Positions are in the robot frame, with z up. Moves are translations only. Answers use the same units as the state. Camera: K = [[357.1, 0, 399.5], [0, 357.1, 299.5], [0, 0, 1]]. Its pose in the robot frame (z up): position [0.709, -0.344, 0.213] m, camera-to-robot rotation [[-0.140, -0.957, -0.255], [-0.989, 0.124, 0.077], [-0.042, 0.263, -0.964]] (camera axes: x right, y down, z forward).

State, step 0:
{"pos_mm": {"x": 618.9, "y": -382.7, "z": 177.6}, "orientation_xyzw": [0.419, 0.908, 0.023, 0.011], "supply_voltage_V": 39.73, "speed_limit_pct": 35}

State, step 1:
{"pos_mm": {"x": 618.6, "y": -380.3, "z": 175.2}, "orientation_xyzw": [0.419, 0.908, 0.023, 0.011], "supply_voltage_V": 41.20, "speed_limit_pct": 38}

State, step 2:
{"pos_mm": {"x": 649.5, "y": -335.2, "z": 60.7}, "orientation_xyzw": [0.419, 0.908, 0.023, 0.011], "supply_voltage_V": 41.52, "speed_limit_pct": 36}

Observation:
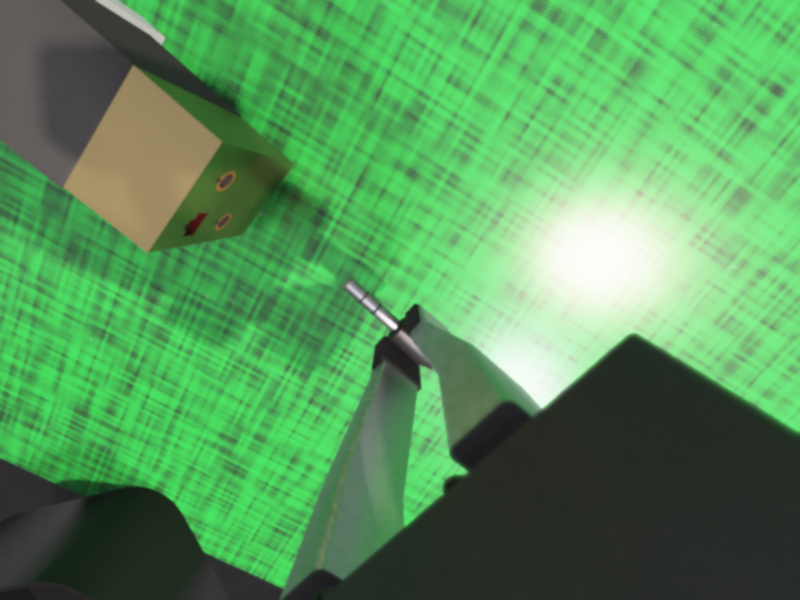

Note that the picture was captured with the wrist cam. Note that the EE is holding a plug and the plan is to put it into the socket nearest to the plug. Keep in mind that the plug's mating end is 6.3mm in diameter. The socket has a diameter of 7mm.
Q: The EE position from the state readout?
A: {"x": 649.5, "y": -335.2, "z": 60.7}
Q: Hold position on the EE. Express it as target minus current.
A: {"x": 0.0, "y": 0.0, "z": 0.0}
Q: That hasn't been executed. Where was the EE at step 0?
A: {"x": 618.9, "y": -382.7, "z": 177.6}
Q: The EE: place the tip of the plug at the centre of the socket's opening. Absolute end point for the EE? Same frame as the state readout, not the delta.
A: {"x": 696.0, "y": -294.8, "z": 60.3}
